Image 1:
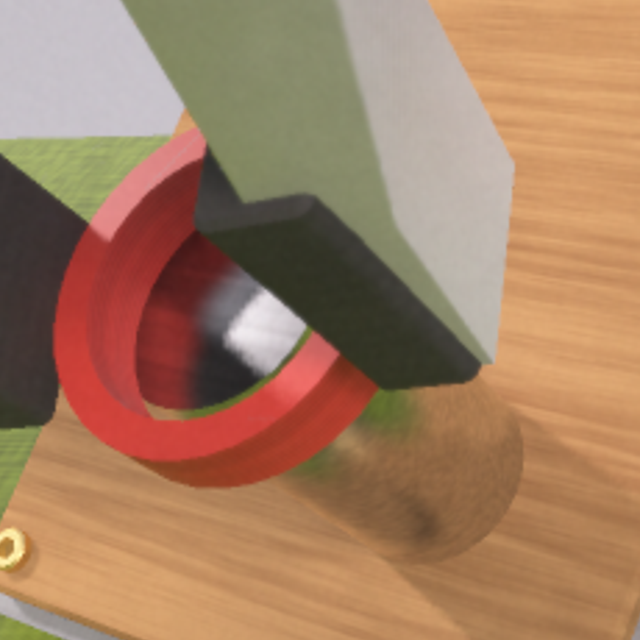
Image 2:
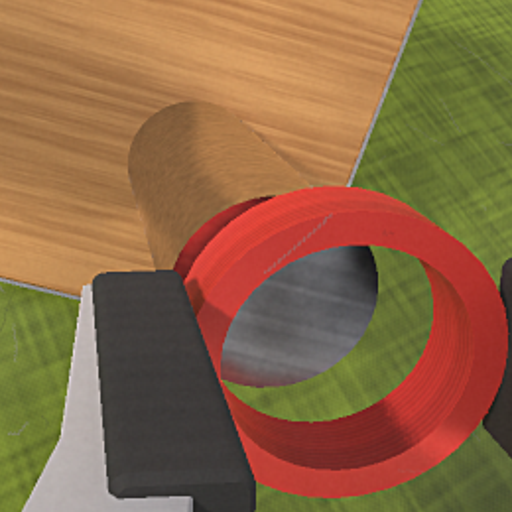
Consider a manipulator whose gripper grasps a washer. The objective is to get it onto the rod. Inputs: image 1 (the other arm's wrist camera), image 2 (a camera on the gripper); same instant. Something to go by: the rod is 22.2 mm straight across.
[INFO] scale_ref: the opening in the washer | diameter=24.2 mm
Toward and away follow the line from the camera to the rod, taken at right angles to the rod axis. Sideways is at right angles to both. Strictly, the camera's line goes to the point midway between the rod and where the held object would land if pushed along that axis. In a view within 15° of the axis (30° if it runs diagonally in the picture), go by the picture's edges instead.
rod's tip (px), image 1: [212, 291]
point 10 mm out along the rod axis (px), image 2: [309, 353]
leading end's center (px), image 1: [253, 317]
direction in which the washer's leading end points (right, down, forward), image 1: [0.43, 0.30, 0.85]
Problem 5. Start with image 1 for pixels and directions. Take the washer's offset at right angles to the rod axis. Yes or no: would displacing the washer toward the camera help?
No
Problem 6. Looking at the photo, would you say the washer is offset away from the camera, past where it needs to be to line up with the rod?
No
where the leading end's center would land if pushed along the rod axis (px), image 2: [318, 321]
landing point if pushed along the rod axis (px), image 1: [255, 319]
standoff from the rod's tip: 0 mm
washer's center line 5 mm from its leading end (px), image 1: [219, 289]
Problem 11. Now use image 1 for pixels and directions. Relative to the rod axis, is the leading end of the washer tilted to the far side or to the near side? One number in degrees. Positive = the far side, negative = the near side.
0.0
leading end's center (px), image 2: [319, 322]
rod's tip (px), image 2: [273, 294]
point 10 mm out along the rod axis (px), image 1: [142, 233]
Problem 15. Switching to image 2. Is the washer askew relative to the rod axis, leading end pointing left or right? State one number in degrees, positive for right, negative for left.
0.0
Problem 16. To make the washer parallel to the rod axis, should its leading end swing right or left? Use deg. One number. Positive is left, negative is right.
0.0
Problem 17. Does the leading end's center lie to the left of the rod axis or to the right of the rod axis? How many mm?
right, 2 mm
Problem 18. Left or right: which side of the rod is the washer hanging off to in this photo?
right
